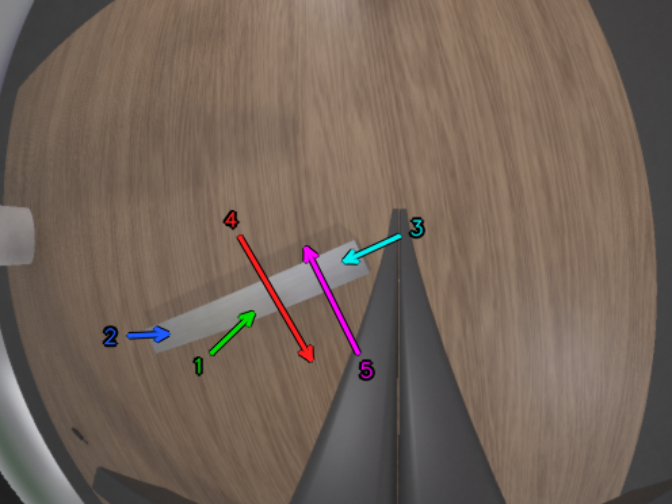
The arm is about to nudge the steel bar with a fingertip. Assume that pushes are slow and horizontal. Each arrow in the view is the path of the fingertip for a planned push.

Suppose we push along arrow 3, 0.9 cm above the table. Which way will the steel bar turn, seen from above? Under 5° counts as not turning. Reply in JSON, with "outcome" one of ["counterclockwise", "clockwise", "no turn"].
{"outcome": "no turn"}
